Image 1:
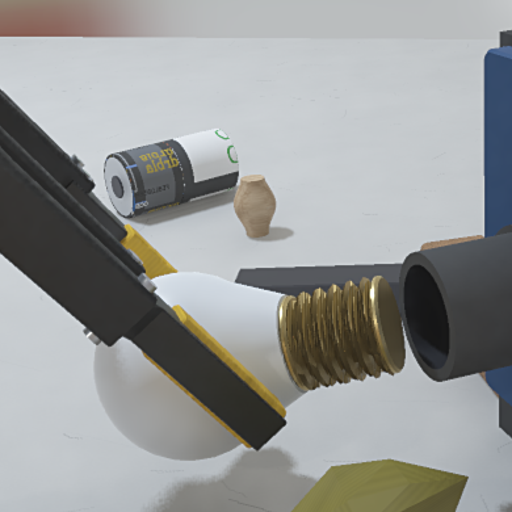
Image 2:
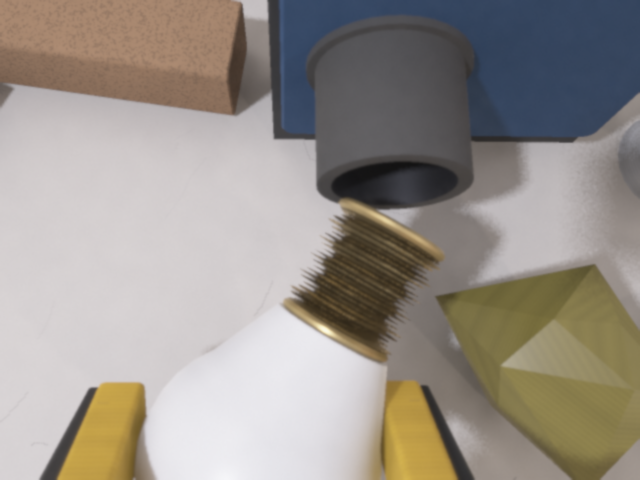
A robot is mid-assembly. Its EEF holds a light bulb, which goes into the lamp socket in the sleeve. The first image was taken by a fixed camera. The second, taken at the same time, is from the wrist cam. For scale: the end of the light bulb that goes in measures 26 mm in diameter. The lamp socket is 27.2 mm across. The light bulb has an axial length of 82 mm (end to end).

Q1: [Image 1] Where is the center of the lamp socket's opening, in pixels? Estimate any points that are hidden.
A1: (425, 317)
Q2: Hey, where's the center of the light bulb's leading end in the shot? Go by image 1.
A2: (391, 323)
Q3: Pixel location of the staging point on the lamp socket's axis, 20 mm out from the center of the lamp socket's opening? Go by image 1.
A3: (351, 333)
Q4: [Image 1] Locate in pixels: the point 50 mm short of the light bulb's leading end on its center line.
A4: (211, 361)
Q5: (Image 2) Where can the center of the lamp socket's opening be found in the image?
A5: (394, 185)
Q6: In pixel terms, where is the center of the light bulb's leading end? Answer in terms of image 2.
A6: (393, 226)
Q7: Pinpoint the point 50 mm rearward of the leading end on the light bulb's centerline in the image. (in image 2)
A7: (275, 434)
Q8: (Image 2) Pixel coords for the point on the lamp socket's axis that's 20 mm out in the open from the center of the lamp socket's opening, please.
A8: (398, 276)
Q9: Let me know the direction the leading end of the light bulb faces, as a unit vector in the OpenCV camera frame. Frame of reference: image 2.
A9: [0.50, -0.87, 0.02]
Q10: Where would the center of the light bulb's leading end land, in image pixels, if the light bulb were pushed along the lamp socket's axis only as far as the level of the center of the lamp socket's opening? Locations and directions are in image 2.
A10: (392, 185)
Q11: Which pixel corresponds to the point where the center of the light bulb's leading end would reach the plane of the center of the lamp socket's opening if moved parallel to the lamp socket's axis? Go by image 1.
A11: (425, 316)
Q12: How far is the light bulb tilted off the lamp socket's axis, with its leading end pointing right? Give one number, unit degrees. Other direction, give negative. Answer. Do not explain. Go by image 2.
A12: 32
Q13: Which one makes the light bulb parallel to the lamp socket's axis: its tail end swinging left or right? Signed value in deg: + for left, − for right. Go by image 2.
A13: -32
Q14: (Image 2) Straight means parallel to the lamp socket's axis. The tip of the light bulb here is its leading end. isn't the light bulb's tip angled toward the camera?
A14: yes
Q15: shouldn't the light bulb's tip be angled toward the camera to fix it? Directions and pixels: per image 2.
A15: no
